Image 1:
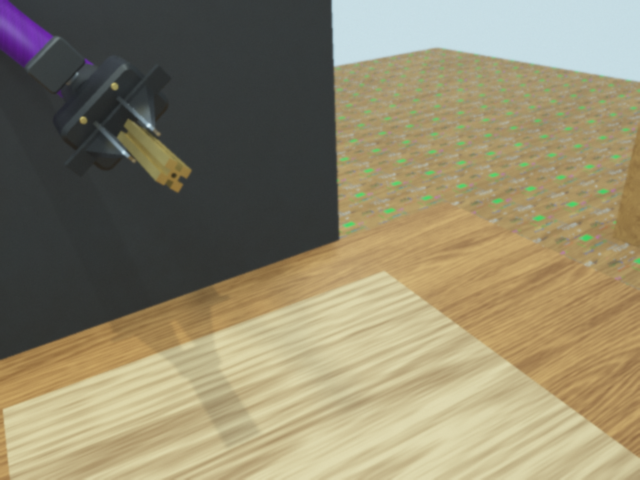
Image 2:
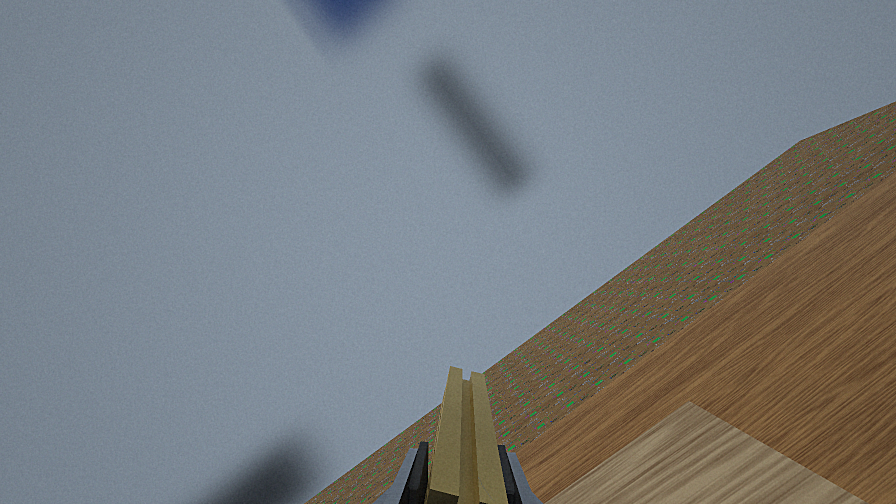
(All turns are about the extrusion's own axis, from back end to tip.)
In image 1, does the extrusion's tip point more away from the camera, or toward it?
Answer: Toward
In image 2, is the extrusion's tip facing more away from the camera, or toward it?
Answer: Away
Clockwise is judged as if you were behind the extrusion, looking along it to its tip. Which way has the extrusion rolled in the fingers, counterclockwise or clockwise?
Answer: Clockwise
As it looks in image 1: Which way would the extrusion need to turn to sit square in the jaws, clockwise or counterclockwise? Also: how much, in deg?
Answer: 12 deg clockwise
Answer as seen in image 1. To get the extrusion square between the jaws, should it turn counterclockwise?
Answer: No
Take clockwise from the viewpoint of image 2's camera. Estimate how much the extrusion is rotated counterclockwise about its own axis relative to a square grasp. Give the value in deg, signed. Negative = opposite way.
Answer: -12
